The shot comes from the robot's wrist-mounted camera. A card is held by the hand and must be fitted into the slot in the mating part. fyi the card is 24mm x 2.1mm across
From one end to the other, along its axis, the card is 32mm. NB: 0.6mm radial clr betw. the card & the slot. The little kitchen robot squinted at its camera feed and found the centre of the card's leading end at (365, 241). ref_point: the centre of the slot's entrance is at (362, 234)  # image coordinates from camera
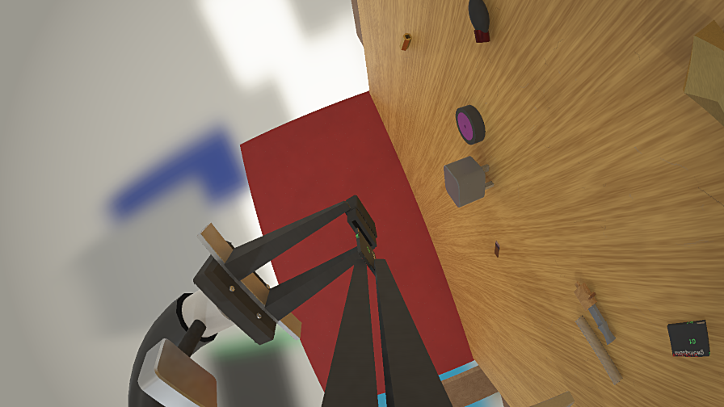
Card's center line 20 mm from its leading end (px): (367, 255)
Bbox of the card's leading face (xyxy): [354, 227, 374, 254]
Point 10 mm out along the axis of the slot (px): (363, 240)
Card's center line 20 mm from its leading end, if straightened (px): (366, 256)
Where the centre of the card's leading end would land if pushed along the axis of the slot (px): (364, 235)
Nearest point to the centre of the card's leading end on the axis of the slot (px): (362, 239)
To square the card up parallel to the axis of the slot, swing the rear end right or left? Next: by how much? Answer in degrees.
2° left
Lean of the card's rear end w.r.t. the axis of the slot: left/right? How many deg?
2° right
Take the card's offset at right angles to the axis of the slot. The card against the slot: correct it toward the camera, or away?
toward the camera
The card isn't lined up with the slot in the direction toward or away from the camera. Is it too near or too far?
Too far
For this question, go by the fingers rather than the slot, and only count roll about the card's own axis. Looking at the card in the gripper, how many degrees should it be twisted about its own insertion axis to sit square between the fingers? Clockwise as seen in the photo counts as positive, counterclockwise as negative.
31°
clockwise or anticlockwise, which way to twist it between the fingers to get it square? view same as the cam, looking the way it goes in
clockwise
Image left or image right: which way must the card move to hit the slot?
Image left
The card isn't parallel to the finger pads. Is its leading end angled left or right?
Left
